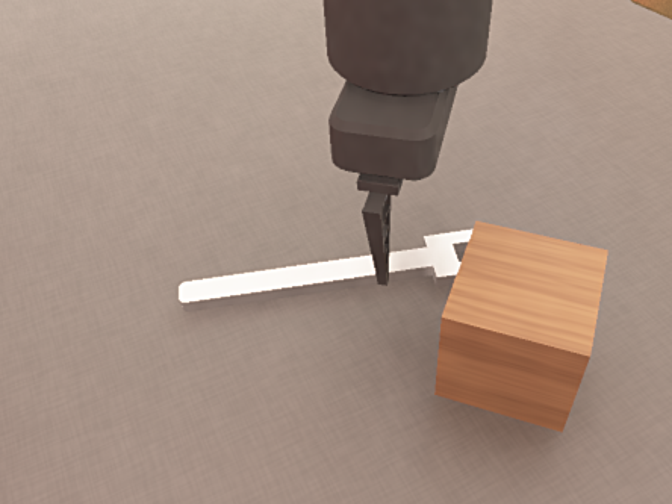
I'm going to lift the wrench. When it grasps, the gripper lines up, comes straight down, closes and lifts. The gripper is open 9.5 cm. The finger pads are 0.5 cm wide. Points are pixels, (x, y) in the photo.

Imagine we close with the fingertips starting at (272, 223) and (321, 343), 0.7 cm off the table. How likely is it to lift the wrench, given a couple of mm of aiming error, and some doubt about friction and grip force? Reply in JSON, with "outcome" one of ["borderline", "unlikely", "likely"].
{"outcome": "borderline"}
